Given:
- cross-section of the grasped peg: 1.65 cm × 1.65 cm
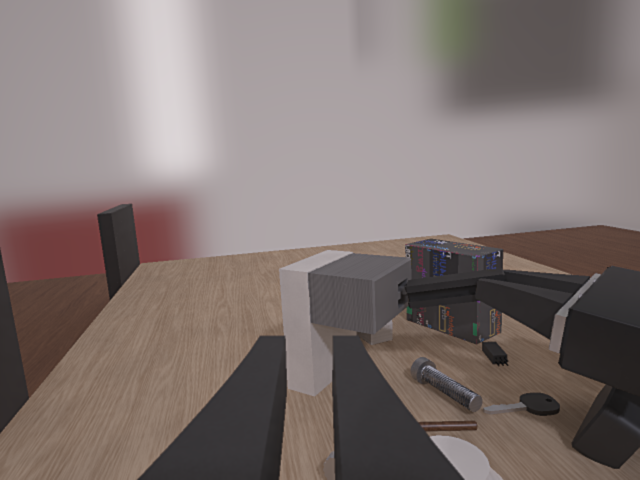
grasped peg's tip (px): (407, 294)
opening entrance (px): (402, 293)
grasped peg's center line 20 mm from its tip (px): (435, 290)
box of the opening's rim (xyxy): [397, 278, 407, 308]
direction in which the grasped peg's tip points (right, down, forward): [-0.93, 0.16, 0.34]
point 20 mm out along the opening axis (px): (429, 296)
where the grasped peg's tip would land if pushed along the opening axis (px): (402, 293)
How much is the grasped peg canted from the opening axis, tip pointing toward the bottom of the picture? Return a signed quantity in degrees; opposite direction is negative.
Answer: 14
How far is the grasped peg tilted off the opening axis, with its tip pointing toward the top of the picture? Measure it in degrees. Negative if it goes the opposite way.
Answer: -14
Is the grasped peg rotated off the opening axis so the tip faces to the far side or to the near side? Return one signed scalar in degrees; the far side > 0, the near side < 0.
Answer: -11
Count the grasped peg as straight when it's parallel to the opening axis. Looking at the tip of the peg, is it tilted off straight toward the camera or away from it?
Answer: Toward
